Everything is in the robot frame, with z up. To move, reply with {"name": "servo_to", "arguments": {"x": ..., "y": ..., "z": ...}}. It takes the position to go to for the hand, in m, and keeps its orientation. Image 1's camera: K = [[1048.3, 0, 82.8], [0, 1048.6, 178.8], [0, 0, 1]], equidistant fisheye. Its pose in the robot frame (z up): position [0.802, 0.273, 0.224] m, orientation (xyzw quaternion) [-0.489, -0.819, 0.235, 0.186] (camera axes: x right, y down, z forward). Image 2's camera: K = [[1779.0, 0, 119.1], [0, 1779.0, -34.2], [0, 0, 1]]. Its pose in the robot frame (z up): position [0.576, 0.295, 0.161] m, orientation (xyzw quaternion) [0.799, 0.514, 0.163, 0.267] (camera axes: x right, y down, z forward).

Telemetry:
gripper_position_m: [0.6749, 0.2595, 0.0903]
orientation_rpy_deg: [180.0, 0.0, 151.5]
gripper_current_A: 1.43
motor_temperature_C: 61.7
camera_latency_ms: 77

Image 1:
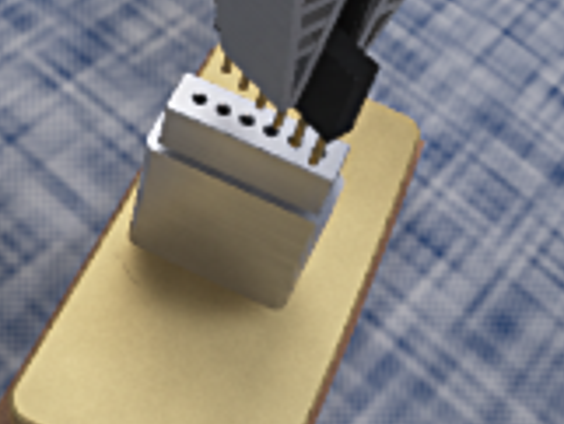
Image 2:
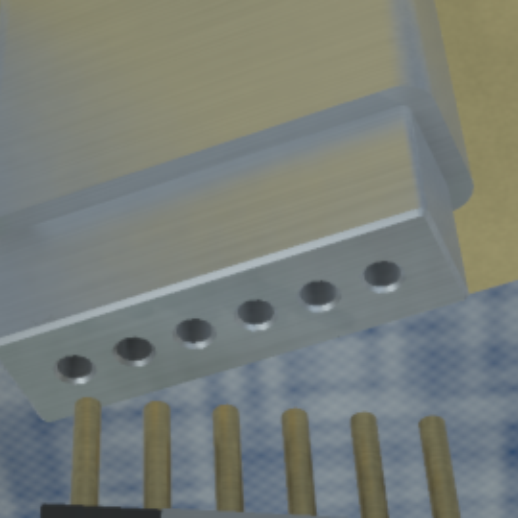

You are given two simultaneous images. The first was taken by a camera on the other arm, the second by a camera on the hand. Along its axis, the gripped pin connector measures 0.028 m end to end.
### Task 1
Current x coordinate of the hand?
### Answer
0.6749
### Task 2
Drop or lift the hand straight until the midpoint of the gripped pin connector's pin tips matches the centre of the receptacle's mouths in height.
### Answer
{"name": "servo_to", "arguments": {"x": 0.6749, "y": 0.2595, "z": 0.0832}}
